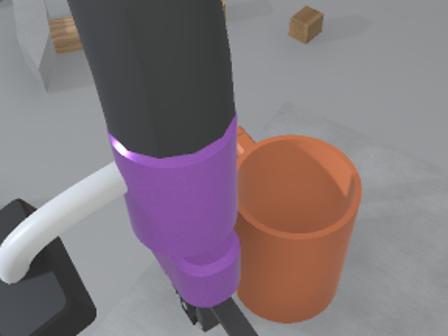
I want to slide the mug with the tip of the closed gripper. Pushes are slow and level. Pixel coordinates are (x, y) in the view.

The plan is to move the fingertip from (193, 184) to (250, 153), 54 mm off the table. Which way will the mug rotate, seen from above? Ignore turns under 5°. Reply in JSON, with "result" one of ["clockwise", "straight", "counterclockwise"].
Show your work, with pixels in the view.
In the view, it goes mostly right.
The center of mass is at (282, 230). Projected to the push's height, it's at (283, 219).
The push's line passes above the center of mass.
Pushing right, above the center of mass, turns it clockwise.
Answer: {"result": "clockwise"}
